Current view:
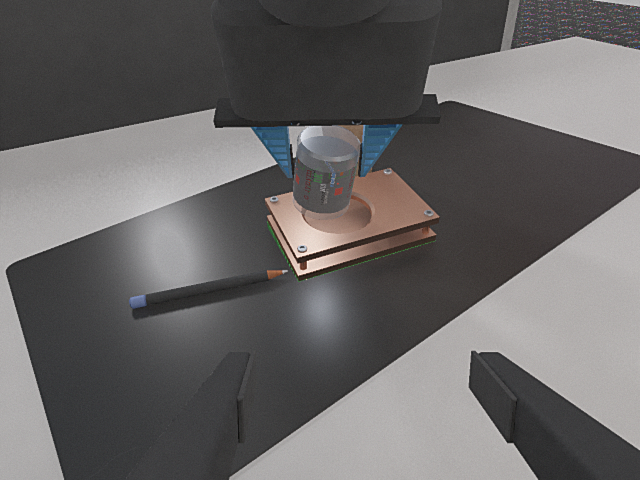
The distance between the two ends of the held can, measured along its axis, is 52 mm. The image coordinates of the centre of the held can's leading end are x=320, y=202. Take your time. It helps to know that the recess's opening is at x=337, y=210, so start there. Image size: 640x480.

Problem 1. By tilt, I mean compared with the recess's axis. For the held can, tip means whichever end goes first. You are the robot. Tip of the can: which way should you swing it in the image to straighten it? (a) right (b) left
a

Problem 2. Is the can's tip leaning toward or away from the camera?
It's leaning away from the camera.

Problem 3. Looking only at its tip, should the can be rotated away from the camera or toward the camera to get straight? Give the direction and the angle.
Toward the camera, 5°

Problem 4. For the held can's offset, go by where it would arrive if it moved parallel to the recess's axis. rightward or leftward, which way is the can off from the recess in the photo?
leftward

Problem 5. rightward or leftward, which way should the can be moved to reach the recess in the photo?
rightward

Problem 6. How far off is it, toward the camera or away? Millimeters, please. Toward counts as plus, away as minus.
-4.3 mm

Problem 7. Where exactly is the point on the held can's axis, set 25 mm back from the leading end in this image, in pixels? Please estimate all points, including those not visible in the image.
x=324, y=174

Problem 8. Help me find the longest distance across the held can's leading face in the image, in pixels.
51

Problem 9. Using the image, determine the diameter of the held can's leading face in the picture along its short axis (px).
33

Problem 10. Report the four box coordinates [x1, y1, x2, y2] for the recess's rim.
[304, 191, 371, 231]

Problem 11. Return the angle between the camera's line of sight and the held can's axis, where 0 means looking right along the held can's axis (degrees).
50

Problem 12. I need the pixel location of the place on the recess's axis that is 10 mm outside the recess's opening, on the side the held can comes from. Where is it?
x=338, y=198

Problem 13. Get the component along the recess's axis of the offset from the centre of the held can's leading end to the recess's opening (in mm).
3.7

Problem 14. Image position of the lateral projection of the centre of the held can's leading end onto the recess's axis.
x=338, y=206

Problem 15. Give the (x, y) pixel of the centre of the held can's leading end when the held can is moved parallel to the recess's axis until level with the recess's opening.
x=320, y=206
